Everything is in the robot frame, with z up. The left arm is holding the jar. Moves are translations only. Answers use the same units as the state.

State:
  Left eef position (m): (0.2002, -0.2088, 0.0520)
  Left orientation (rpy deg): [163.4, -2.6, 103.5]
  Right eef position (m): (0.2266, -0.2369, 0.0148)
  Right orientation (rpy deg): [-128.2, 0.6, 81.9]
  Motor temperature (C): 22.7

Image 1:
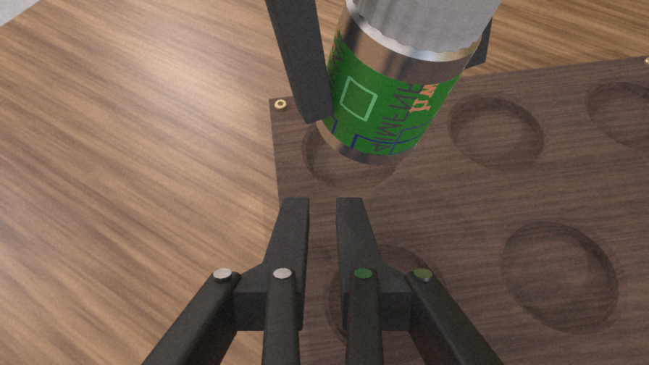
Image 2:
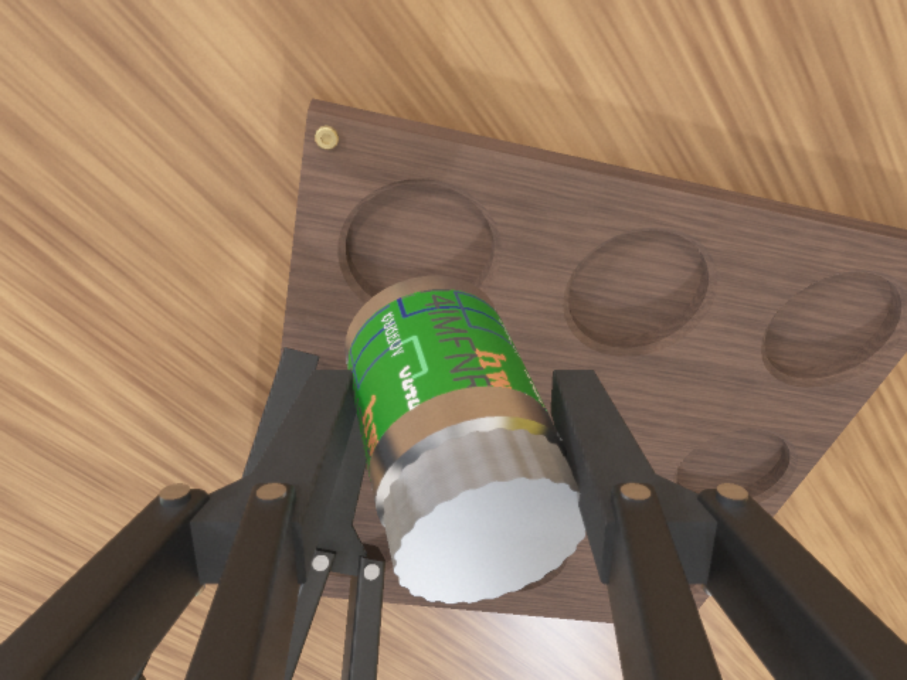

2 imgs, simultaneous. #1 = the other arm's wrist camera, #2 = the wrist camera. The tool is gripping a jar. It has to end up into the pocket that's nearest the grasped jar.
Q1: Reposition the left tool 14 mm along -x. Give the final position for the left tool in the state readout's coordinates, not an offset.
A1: (0.1862, -0.2088, 0.0520)
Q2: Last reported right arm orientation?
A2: [-128.2, 0.6, 81.9]
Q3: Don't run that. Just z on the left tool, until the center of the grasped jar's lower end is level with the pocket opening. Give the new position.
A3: (0.2002, -0.2088, 0.0256)
